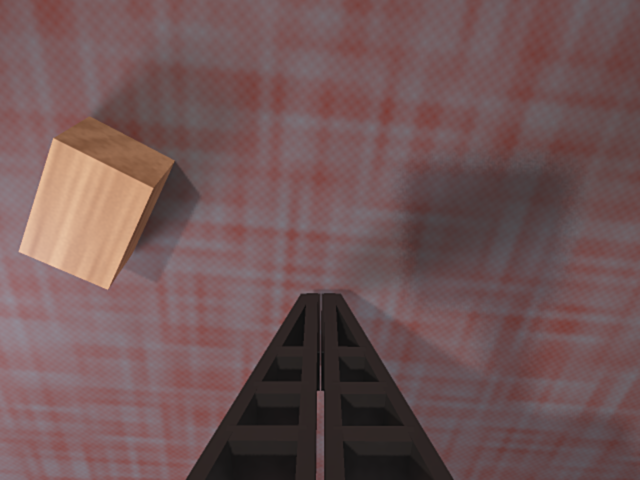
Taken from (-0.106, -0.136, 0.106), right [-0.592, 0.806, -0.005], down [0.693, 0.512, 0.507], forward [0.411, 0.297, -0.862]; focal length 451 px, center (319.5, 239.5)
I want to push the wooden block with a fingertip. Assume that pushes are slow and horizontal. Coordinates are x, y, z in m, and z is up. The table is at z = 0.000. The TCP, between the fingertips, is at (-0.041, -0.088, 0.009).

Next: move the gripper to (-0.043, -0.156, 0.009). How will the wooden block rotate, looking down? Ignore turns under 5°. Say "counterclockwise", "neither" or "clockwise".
counterclockwise
